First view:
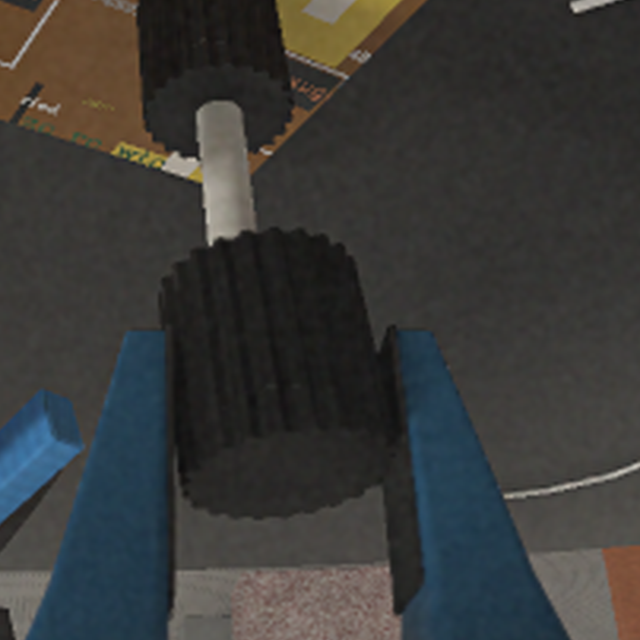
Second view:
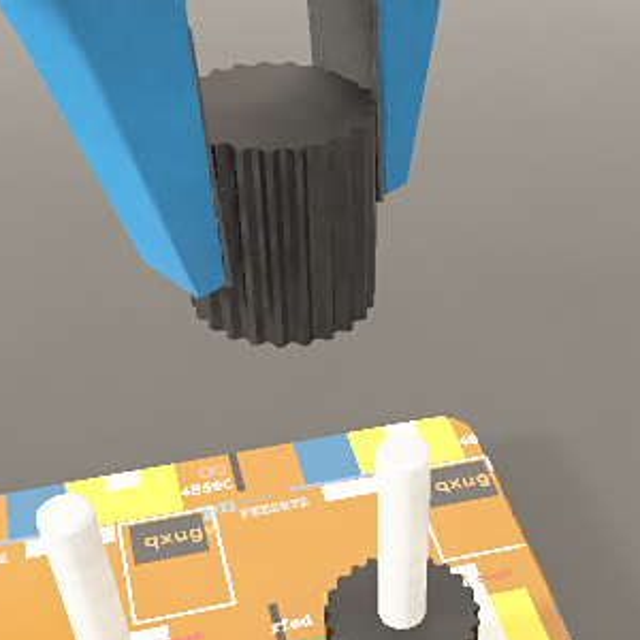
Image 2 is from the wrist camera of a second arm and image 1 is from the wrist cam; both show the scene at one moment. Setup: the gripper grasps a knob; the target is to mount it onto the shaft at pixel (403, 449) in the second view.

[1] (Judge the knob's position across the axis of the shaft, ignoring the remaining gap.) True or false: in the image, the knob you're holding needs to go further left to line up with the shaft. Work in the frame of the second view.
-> False
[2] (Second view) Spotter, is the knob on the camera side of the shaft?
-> No
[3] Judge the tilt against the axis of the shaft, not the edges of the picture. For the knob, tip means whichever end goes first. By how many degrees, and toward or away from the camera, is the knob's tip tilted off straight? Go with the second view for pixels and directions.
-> 2.9 degrees, toward the camera.
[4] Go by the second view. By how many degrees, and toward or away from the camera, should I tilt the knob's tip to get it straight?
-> 2.9 degrees, away from the camera.
